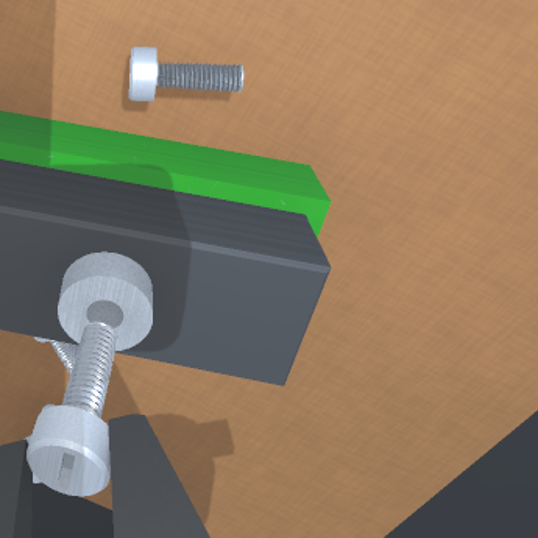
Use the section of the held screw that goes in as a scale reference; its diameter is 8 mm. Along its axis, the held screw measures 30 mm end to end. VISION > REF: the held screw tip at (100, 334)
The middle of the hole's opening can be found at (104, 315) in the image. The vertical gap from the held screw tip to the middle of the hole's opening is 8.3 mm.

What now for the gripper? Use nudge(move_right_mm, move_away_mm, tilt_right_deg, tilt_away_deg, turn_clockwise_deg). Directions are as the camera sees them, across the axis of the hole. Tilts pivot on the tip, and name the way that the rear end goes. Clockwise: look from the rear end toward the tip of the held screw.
nudge(0.6, 2.0, 7, -5, 0)
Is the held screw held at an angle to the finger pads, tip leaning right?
Yes
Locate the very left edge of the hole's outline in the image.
(86, 312)
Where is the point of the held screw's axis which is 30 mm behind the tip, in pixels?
(66, 468)
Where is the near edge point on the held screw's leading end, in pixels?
(101, 321)
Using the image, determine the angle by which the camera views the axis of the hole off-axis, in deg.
43°
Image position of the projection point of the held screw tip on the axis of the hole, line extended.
(102, 341)
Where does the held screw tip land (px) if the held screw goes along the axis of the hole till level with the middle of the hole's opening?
(102, 307)
